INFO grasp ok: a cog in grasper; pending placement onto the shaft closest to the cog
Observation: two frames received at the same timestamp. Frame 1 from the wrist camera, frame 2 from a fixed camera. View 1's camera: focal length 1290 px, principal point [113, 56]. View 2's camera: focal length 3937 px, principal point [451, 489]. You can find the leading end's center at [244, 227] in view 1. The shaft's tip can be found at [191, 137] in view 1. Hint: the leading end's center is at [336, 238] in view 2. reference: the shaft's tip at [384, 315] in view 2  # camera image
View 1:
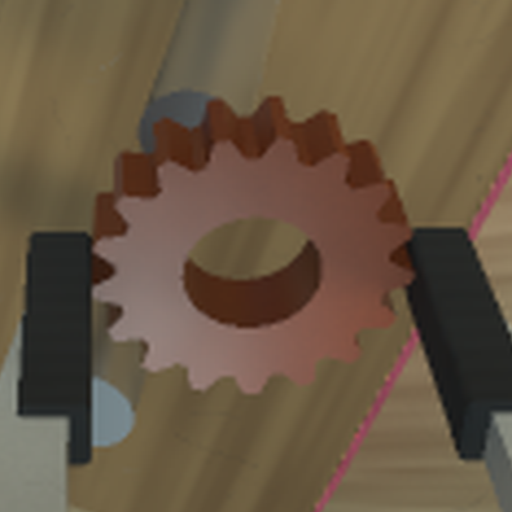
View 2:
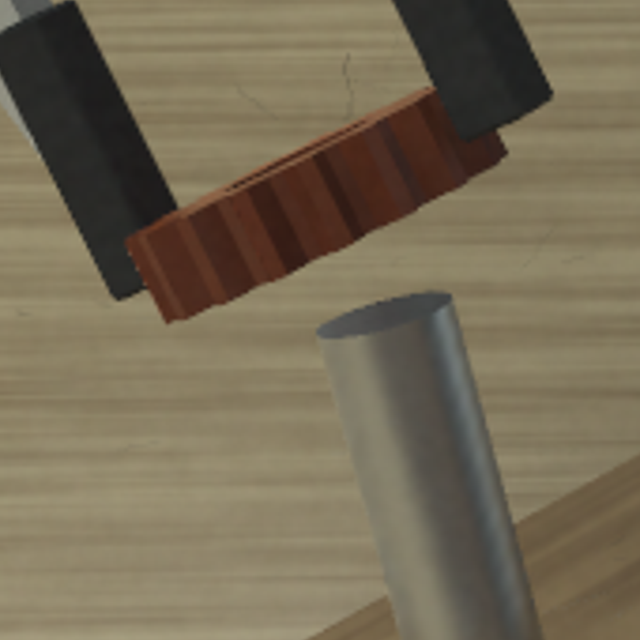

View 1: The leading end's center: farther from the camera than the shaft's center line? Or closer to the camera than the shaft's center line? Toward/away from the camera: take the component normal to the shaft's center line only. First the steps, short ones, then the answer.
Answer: View 1: leading end at [244, 227], shaft at [191, 137]
View 2: leading end at [336, 238], shaft at [384, 315]
Let g be the gap along the axis, d the offset away from view 1's camera, and s the offset to the right in view 1
s ≈ 8.0 mm
In view 1 it looks 7.7 mm out along the axis: 0.55 g + 0.83 d - 0.04 s = 7.7
In view 2 it looks 7.5 mm out along the axis: 0.98 g + 0.15 d + 0.13 s = 7.5
Solving: g = 5.7 mm, d = 5.9 mm
So: Farther
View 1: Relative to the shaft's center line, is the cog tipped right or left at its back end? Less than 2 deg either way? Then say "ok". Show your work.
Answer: Leading end at [244, 227]
10 mm back along its center line: [254, 285]
If it were straight, that would be at [232, 284]
The difference has a component of 21.9 px right
At about 9.82 px/mm, that's 21.9 / 9.82 = 2.2 mm
Its back end leans asin(2.2 / 10) = 13° that way, so its leading end points left
So: Right
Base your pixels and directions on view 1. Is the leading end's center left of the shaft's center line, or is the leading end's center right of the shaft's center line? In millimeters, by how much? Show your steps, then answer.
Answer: Leading end at [244, 227], shaft at [191, 137]
Gap along the axis ≈ 5.7 mm
Pushed straight on, it lands at [250, 197]
Its miss has a component of 71.7 px right
Scale that way ≈ 8.95 px/mm
Offset = 71.7 / 8.95 = 8.0 mm
So: 8.0 mm right
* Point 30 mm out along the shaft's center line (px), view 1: [139, 311]
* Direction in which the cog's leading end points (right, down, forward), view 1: [-0.02, -0.49, 0.87]
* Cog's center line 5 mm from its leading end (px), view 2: [311, 187]
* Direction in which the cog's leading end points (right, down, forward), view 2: [0.44, 0.89, 0.13]
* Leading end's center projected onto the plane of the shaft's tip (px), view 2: [353, 300]
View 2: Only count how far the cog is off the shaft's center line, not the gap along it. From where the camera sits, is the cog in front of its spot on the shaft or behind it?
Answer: behind
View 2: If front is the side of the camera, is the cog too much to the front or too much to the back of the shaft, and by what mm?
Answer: Too much to the back, 9.7 mm.
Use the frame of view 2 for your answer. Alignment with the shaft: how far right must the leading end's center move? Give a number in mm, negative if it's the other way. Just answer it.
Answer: 2.2
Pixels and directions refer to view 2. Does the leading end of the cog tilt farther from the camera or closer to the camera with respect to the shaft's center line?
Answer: Closer
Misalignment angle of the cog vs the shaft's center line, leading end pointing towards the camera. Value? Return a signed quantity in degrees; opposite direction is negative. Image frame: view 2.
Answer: 7
